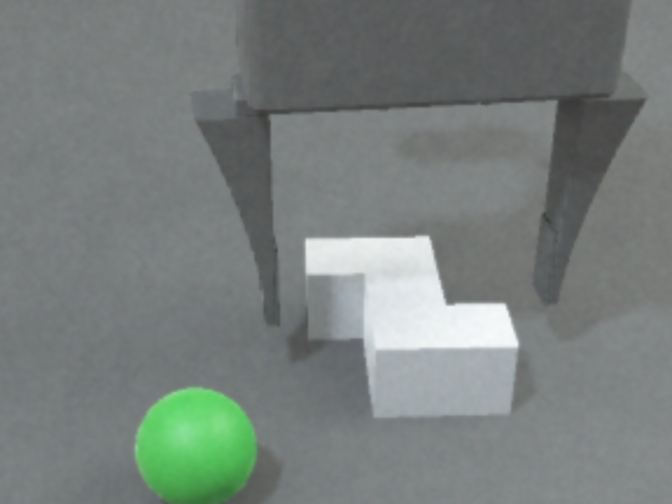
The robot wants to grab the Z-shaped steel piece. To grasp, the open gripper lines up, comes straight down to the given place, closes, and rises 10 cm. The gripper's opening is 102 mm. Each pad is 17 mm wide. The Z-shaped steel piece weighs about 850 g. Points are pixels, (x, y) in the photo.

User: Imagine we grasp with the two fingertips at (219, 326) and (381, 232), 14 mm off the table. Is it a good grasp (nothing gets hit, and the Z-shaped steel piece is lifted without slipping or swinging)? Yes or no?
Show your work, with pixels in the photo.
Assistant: Way in: clear.
The fingers overlap it by 16 mm from their tips.
They meet a corner or a slope.
That's too steep for friction to hold.
Answer: No
